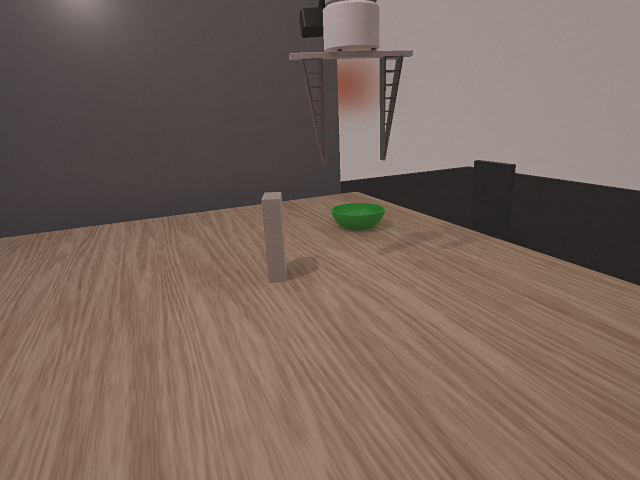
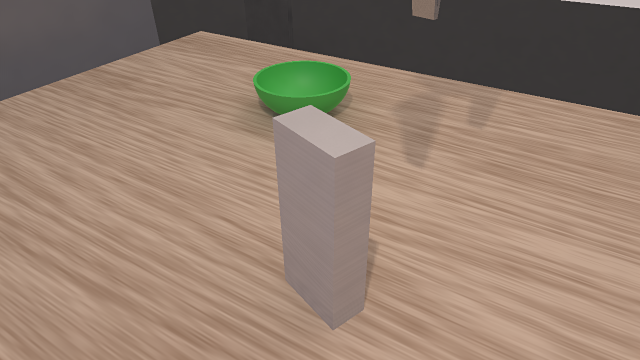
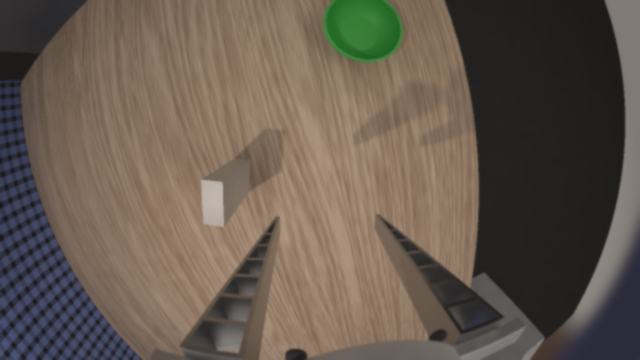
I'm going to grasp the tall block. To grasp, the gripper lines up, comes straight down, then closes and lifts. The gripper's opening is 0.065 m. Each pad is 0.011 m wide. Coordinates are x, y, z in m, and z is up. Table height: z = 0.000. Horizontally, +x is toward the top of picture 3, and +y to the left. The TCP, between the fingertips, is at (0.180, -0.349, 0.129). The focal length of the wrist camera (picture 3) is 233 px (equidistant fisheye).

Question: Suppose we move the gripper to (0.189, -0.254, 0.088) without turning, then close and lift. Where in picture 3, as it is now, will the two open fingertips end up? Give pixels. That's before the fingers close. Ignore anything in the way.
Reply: (182, 192) and (249, 192)

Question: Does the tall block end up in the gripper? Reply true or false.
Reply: true
